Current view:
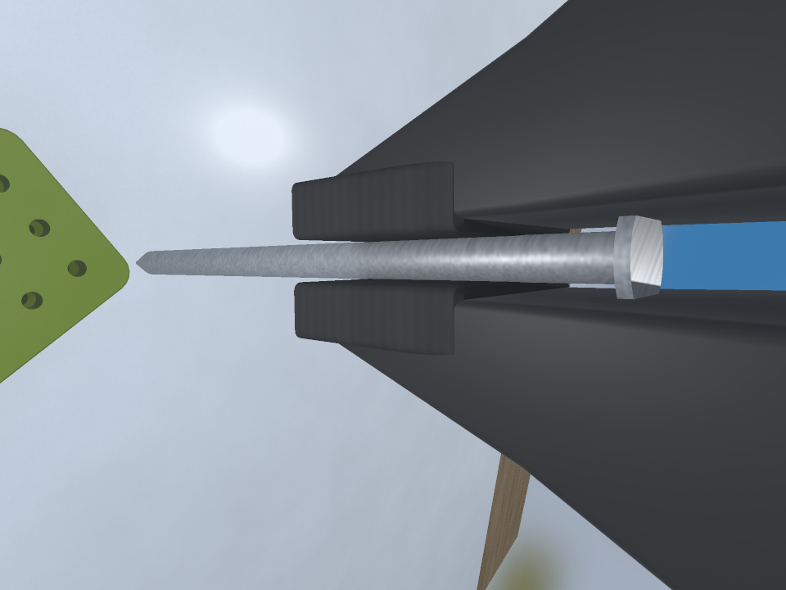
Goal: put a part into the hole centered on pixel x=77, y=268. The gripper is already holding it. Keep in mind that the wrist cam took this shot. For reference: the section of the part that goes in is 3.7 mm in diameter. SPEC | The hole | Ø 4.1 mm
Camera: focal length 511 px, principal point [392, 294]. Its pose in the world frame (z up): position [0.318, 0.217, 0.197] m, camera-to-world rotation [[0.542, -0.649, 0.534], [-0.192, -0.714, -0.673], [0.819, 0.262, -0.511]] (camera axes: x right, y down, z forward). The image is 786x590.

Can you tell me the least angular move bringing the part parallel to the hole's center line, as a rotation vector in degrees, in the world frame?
[-2, -2, 1]
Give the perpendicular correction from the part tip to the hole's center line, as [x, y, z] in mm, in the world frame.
[3.0, -3.6, 1.1]
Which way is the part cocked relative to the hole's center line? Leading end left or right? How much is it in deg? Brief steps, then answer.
Leading end at [137, 262]
50 mm back along its center line: [350, 260]
If it were straight, that would be at [329, 260]
The difference has a component of 20.9 px right
At about 7.55 px/mm, that's 20.9 / 7.55 = 2.8 mm
Its back end leans asin(2.8 / 50) = 3° that way, so its leading end points left
So: 3° left
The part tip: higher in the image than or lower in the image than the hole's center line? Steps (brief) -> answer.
Leading end at [137, 262], hole at [77, 268]
Gap along the axis ≈ 51.3 mm
Pushed straight in, it lands at [54, 263]
Its miss has a component of 4.6 px toward the top of the picture
Scale that way ≈ 4.2 px/mm
Offset = 4.6 / 4.2 = 1.1 mm
So: Higher
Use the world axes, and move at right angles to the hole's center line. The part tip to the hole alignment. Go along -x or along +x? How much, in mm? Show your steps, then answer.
Move right ≈ 4.7 mm, along [0.79, -0.59, 0.18]
Move toward the bottom of the picture ≈ 1.1 mm, along [-0.62, -0.75, 0.23]
x: 4.7 × 0.79 + 1.1 × -0.62 = 3.0 mm
So: 3.0 mm +x
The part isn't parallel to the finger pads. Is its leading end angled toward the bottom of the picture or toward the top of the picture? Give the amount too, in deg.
0°
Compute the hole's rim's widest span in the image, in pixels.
19
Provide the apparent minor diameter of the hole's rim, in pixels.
17
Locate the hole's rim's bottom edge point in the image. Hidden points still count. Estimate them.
[77, 276]
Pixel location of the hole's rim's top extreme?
[77, 259]
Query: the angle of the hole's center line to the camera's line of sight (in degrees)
15
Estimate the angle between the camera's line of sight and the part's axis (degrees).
23
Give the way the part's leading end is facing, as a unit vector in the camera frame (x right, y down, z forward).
[-0.76, -0.04, 0.65]
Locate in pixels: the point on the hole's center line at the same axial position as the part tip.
[166, 269]
